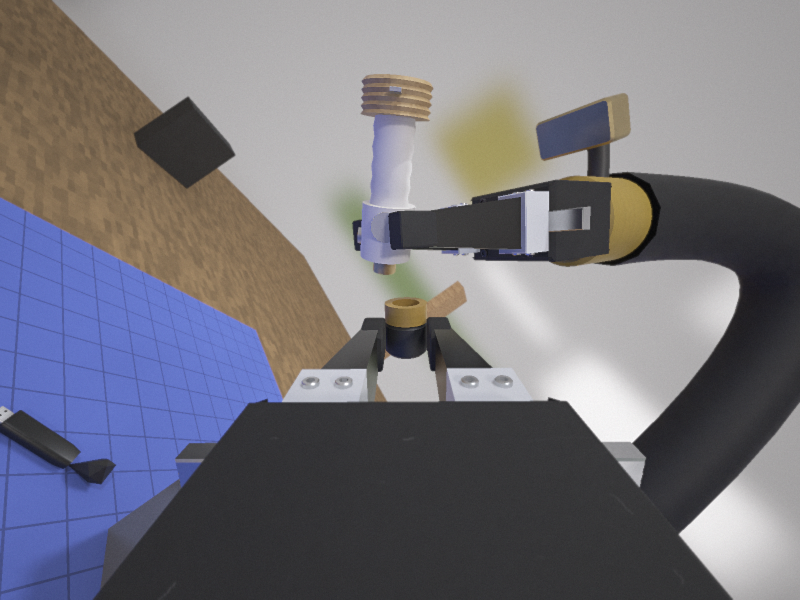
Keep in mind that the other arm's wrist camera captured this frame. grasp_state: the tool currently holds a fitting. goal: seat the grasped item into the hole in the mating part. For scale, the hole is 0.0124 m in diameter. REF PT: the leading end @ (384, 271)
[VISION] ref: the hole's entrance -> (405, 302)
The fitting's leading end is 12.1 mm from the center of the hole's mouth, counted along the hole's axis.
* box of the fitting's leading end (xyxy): [373, 267, 394, 274]
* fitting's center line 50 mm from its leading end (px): (392, 158)
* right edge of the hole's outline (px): (419, 302)
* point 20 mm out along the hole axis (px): (405, 258)
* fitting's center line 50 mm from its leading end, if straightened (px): (381, 159)
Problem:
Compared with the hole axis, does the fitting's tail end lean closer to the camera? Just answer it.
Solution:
yes
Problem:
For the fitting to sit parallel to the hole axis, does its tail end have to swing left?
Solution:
yes
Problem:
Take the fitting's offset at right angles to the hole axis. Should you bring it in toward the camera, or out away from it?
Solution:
In toward the camera
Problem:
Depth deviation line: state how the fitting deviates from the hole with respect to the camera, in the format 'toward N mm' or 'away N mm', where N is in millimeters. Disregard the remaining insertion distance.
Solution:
away 13.7 mm
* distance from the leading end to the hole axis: 16.9 mm
